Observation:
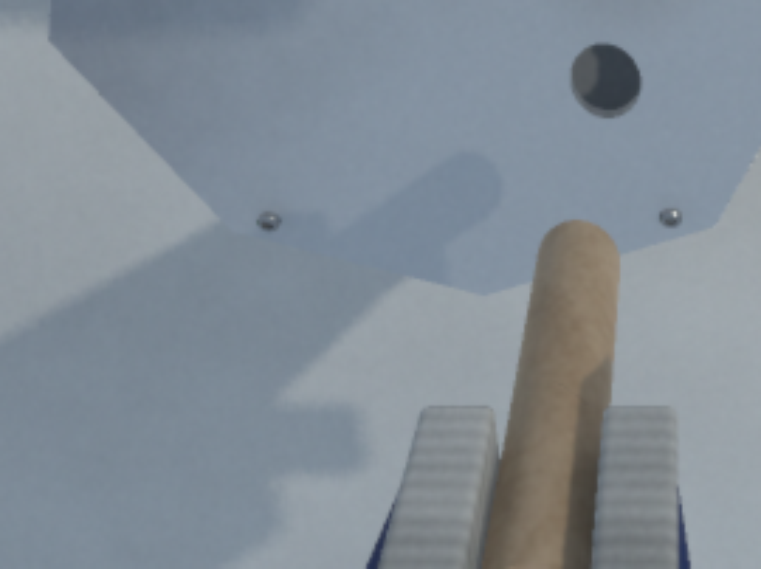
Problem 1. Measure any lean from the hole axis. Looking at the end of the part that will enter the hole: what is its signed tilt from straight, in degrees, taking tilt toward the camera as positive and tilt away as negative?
-4.5°
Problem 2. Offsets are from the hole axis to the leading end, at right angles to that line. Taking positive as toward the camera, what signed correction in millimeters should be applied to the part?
+1.3 mm
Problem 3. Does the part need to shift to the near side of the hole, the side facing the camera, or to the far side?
near
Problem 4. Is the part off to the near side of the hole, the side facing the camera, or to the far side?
far
